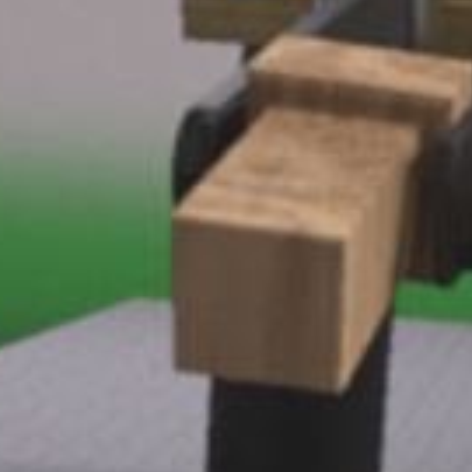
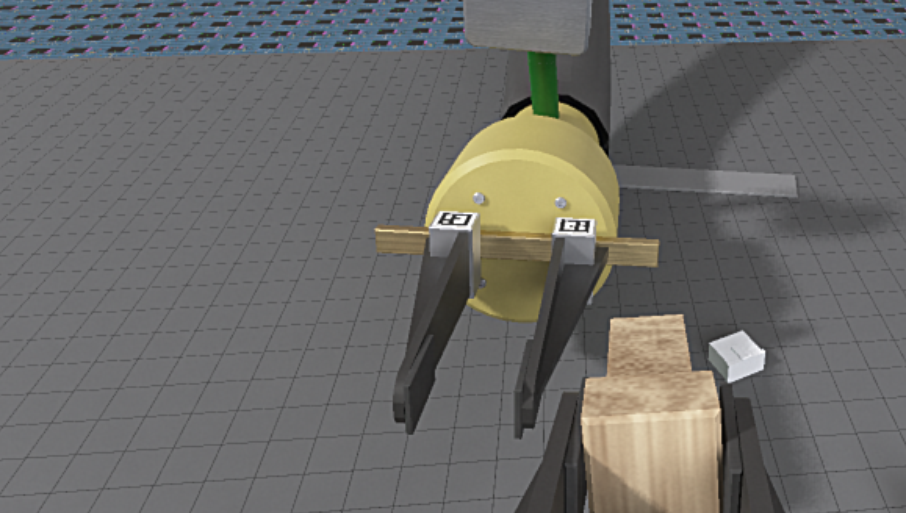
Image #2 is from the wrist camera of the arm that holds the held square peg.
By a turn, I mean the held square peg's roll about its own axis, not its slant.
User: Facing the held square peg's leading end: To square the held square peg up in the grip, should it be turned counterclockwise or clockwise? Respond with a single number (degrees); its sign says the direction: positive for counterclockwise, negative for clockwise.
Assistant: +4.7
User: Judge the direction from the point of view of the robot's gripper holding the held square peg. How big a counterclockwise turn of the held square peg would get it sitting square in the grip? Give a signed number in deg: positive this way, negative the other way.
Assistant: -4.7
